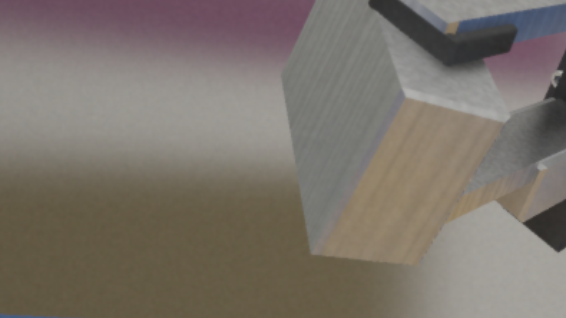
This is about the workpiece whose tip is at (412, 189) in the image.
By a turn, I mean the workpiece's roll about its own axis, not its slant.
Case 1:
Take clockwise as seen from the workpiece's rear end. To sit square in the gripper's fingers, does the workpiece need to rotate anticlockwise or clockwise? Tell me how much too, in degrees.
9° clockwise
